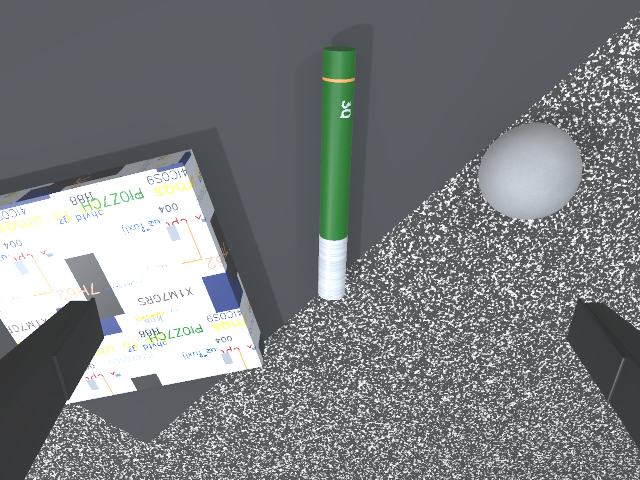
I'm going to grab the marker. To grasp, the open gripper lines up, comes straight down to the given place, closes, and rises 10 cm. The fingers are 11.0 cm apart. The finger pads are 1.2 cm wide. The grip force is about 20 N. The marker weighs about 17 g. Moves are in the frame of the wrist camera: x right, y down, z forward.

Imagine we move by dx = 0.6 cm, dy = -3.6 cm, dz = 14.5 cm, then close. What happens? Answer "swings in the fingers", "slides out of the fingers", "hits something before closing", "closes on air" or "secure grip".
closes on air

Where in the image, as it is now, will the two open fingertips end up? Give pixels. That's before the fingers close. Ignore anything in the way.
[231, 205] and [444, 206]

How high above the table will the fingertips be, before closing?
2.6 cm
